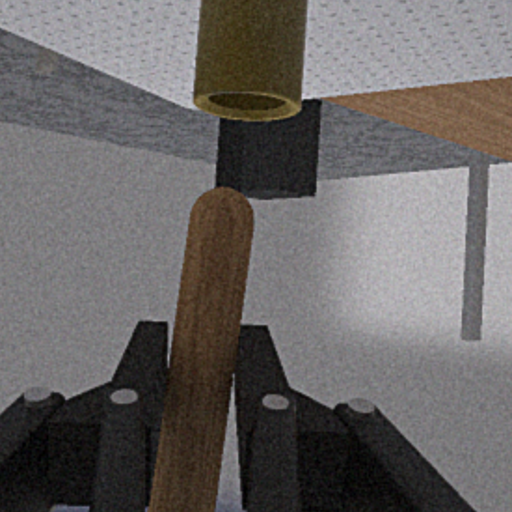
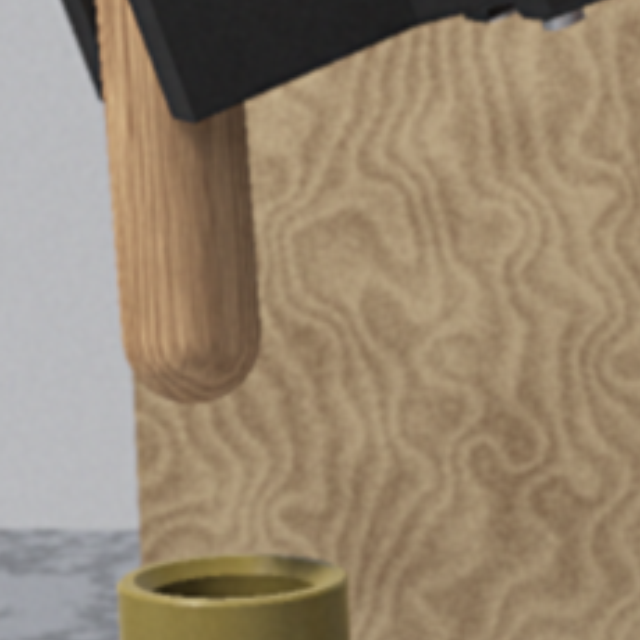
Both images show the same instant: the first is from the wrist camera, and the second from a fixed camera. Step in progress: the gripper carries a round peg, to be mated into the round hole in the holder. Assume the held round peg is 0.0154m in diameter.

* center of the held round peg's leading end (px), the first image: (226,188)
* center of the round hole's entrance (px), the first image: (246,107)
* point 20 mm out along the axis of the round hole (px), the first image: (240,192)
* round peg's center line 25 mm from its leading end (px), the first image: (211,294)
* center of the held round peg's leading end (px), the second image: (196,402)
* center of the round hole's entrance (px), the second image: (232,576)
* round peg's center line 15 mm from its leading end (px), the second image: (186,266)
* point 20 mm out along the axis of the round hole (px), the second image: (225,395)
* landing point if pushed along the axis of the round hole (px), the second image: (203,573)
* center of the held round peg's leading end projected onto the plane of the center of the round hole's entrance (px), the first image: (232,108)
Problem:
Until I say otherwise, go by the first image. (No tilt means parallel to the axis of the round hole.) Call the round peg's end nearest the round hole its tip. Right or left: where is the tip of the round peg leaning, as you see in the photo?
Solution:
right
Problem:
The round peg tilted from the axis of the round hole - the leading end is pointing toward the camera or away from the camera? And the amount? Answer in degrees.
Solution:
0°
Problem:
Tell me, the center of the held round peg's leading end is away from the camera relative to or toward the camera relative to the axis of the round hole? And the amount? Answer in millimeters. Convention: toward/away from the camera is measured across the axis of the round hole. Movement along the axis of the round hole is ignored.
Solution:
2 mm away
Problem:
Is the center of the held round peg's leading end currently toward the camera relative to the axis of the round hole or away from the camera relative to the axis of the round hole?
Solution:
away
